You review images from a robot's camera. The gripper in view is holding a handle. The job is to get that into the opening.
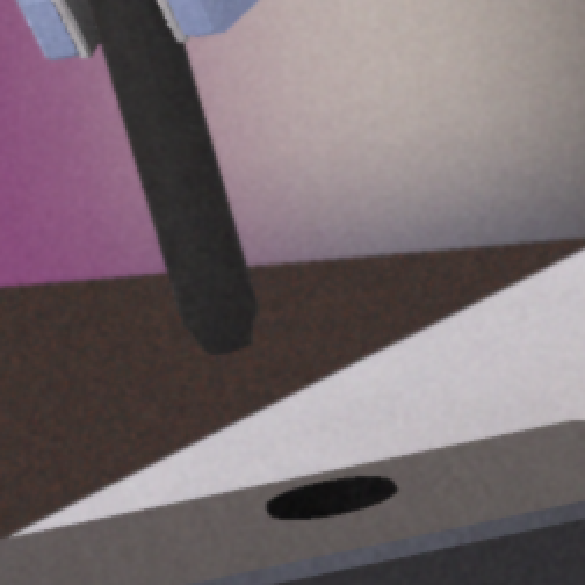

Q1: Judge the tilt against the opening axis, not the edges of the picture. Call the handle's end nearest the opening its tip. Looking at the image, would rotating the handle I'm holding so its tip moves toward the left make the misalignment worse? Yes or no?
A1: No

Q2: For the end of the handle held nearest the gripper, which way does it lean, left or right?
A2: left

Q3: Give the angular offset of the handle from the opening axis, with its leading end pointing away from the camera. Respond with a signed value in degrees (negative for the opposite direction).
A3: 6.7

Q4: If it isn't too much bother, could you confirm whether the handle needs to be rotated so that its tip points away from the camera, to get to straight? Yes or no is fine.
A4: No

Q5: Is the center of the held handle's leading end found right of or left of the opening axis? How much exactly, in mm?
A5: left, 8 mm

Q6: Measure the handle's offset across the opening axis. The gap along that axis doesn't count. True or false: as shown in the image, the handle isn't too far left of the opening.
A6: False

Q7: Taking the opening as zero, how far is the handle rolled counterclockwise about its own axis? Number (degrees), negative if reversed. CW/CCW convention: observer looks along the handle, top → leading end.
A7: 0.1
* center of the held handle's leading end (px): x=228, y=343
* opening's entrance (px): x=331, y=497
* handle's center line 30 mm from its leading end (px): x=152, y=77
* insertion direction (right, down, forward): [0.17, 0.95, 0.26]
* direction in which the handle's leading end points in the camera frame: [0.23, 0.90, 0.38]
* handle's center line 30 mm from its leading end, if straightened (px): x=173, y=67
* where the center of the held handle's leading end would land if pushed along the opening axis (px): x=262, y=513
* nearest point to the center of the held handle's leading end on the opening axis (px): x=298, y=328
